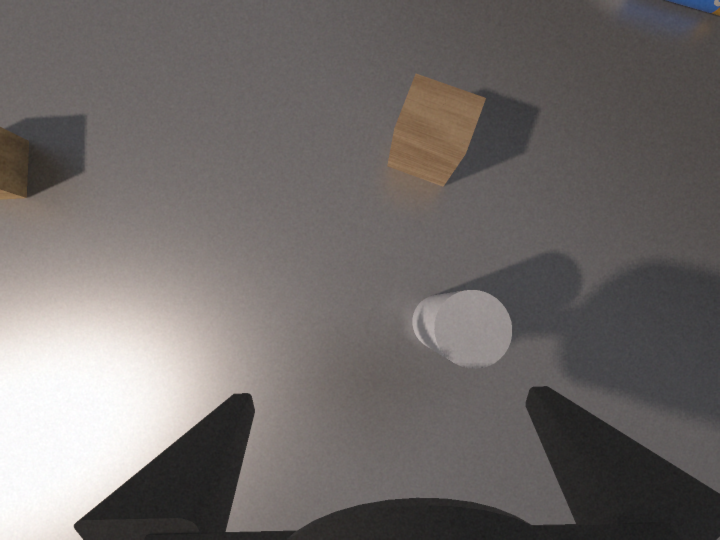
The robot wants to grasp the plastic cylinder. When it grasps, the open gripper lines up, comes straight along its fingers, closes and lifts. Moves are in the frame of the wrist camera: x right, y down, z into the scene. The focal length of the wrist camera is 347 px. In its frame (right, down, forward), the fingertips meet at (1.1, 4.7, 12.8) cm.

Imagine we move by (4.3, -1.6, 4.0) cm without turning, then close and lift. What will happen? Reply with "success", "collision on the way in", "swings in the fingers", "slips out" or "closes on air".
success

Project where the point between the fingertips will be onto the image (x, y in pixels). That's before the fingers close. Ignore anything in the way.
(471, 335)

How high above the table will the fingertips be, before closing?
5.5 cm

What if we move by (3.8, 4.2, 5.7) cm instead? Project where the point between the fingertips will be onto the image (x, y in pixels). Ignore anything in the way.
(451, 437)

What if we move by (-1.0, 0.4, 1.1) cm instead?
(363, 399)

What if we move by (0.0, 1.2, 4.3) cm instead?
(382, 390)

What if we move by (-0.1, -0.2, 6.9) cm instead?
(377, 350)

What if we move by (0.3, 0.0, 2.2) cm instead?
(393, 379)

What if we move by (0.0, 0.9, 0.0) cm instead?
(390, 424)

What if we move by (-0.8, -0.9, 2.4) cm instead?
(366, 357)
